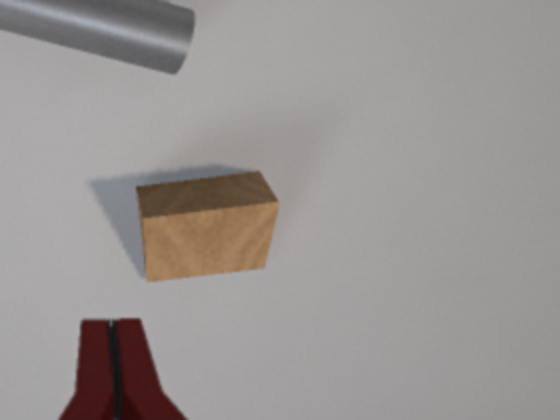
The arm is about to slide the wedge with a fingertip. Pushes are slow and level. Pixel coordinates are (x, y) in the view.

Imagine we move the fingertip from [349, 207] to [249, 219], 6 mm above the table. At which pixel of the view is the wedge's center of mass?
[204, 225]

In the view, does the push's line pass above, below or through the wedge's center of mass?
Through it

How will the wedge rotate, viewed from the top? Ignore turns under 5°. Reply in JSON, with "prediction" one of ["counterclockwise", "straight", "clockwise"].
{"prediction": "straight"}
